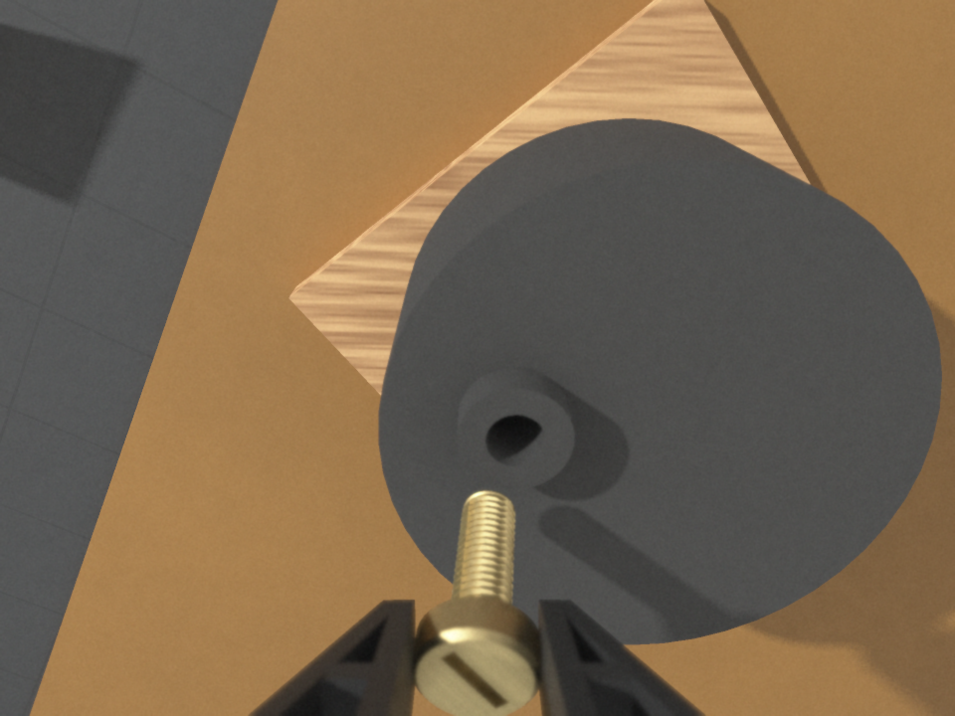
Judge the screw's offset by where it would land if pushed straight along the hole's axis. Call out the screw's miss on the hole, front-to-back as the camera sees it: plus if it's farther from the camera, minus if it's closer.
+10.8 mm

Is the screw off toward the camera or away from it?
away

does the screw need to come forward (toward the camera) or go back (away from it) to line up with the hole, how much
forward, 10.8 mm

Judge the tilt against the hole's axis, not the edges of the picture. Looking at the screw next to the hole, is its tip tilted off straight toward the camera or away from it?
Its tip is tilted off toward the camera.

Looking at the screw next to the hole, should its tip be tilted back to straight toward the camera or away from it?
Its tip should be tilted back away from the camera.

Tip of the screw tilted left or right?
Right

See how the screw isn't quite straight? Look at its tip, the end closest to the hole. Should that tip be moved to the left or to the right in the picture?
Left

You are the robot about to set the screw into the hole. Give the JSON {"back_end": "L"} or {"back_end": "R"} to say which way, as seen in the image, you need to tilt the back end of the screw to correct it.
{"back_end": "R"}

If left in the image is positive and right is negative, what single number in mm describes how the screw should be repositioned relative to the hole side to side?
-4.5 mm

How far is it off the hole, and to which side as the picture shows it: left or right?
4.5 mm to the left

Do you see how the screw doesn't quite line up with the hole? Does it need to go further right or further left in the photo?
It needs to go further right.
